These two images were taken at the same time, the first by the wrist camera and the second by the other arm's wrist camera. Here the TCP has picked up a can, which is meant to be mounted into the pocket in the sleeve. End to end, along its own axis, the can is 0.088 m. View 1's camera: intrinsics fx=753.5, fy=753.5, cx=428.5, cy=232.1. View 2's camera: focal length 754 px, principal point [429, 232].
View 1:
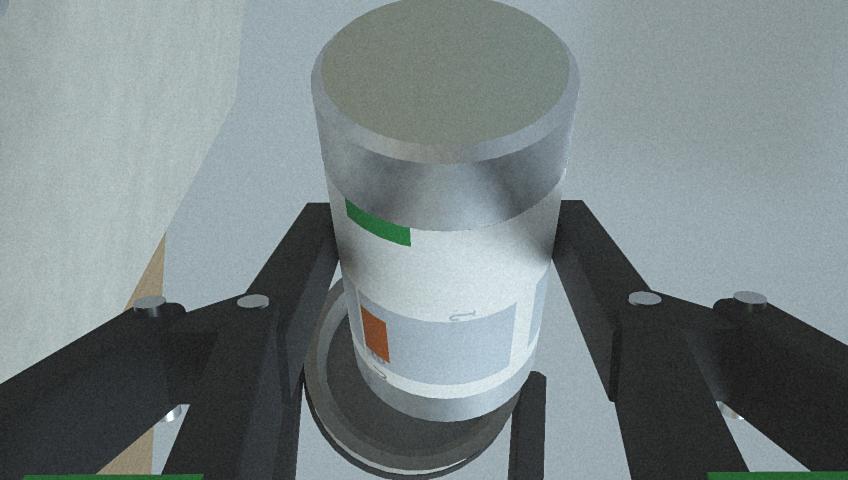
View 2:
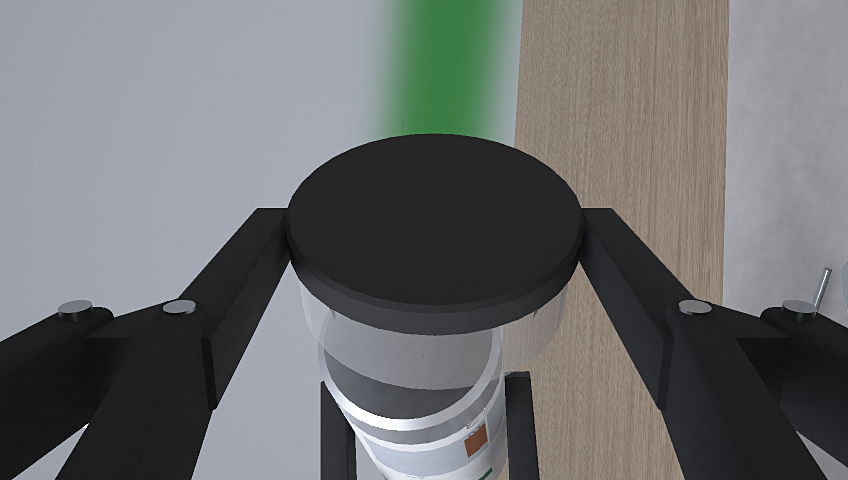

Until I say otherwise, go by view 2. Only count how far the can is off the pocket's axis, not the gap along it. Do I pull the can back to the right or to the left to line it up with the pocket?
right
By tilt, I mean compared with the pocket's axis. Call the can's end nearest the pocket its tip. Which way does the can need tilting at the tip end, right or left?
Right
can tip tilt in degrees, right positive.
-7
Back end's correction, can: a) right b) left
b
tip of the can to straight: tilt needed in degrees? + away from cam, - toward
+20°
